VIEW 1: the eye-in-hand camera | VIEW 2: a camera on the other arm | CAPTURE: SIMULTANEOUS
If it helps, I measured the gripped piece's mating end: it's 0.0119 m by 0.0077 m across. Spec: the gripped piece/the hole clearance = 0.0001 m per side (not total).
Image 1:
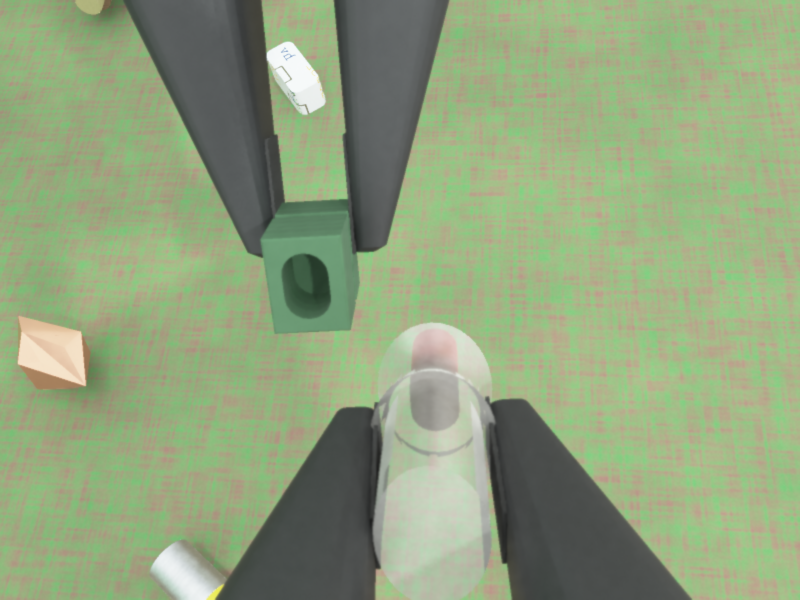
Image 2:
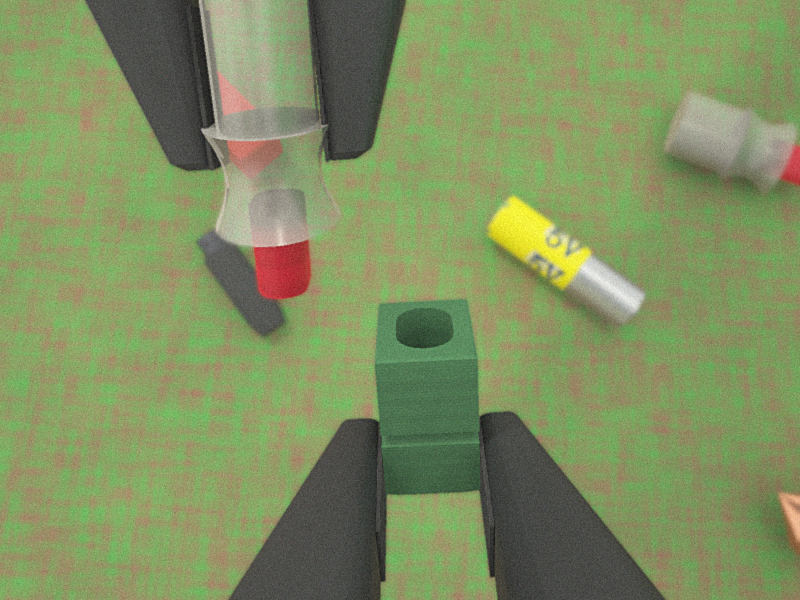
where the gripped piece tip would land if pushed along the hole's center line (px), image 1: (435, 352)
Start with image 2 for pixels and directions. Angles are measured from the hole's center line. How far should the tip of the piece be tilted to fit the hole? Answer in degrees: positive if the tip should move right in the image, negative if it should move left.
+2°
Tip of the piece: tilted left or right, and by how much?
Left by 2°
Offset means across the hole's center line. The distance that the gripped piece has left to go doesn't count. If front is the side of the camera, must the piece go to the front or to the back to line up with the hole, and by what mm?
To the front, 16.1 mm.
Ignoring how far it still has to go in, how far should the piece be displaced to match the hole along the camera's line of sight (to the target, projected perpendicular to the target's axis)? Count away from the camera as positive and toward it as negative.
-16.1 mm
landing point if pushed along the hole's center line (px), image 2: (287, 293)
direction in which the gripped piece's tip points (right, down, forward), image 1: [0.05, -0.42, 0.90]
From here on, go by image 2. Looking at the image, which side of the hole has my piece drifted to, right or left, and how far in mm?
Left, 19.7 mm
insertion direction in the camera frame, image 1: [0.02, -0.41, 0.91]
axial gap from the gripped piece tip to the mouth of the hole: 1.5 mm
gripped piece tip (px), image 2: (286, 284)
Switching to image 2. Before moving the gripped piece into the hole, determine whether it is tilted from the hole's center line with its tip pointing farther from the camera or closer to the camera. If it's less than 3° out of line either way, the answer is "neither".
neither
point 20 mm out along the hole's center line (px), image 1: (287, 340)
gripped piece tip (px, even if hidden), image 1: (435, 356)
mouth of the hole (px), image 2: (424, 327)
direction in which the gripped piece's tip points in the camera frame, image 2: [0.03, 0.91, 0.42]
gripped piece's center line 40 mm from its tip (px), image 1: (432, 513)
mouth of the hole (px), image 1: (306, 286)
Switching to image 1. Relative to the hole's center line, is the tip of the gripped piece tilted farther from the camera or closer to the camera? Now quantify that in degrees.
closer, 1°
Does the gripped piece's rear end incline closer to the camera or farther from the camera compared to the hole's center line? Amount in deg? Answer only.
farther, 1°
